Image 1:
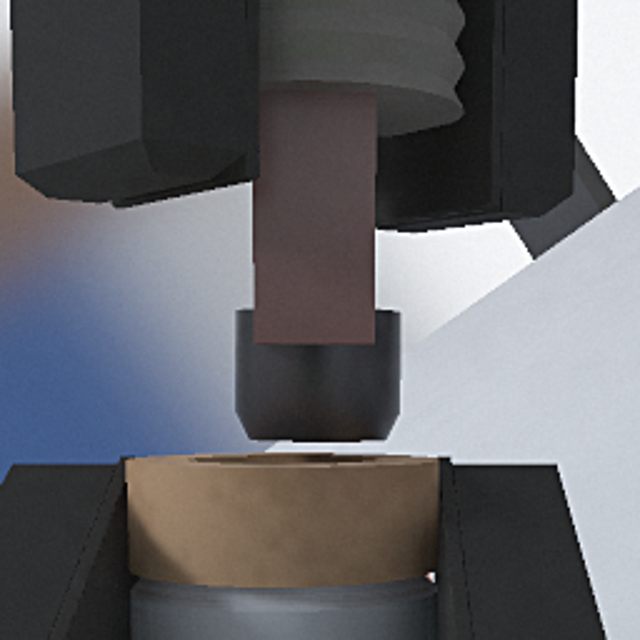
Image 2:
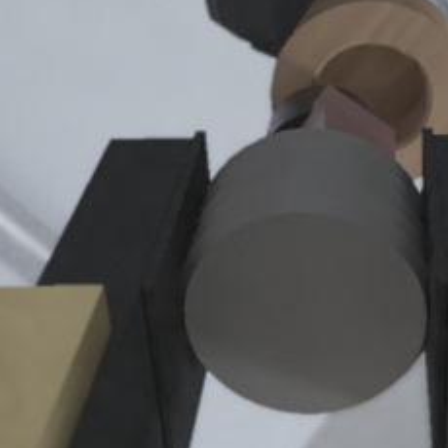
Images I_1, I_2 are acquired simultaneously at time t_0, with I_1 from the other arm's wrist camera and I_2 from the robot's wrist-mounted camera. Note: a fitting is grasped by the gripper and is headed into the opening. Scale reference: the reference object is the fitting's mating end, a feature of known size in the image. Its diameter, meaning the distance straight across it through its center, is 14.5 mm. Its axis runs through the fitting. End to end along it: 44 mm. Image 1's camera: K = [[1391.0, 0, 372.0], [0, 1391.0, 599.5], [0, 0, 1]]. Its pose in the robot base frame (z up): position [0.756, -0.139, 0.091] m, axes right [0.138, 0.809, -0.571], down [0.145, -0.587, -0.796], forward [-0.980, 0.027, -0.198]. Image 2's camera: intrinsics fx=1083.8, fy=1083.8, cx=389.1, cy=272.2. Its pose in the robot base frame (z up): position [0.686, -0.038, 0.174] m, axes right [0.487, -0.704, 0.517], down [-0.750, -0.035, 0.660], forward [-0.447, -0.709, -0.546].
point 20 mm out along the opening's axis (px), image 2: (370, 167)
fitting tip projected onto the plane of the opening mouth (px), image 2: (324, 126)
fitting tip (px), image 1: (317, 439)
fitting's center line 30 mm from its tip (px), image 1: (318, 84)
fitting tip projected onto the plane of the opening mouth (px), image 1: (318, 455)
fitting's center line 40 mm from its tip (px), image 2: (308, 295)
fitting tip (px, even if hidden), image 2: (324, 131)
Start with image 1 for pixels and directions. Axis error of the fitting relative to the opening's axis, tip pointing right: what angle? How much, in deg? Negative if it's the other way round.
0
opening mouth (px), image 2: (370, 100)
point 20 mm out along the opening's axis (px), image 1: (281, 213)
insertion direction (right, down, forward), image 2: [-0.02, -0.52, 0.85]
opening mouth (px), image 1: (283, 459)
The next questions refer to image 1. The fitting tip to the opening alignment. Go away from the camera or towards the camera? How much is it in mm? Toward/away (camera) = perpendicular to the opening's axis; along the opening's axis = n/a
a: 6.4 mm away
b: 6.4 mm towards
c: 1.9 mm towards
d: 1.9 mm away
b
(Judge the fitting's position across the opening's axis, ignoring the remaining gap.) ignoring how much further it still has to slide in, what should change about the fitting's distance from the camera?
make it closer
